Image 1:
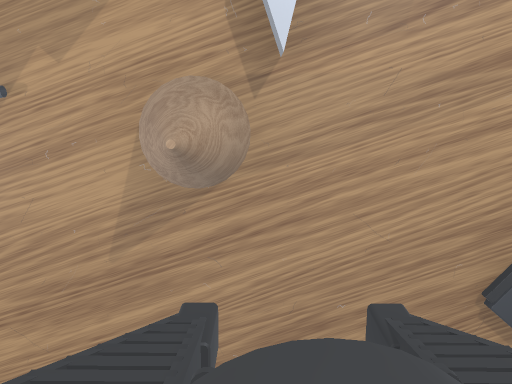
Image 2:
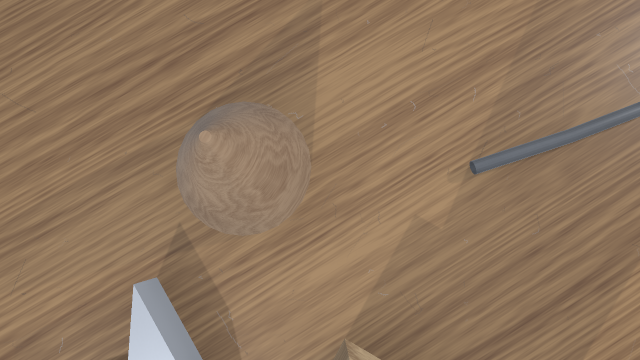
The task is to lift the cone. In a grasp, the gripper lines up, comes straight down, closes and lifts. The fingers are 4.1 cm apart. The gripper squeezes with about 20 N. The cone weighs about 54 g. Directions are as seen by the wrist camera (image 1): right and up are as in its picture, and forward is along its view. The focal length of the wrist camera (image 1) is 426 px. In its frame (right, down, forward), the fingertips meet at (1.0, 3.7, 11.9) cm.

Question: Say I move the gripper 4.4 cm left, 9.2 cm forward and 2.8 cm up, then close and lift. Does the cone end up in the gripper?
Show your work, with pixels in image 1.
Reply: Open fingertips: (145, 211) and (228, 212)
Their height above the table: 5.3 cm
Way in: clear.
Between the pads: nothing. They close 1.9 cm to the side of it.
Answer: No

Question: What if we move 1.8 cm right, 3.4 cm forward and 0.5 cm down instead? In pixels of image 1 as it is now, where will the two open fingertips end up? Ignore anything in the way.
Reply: (275, 311) and (390, 311)
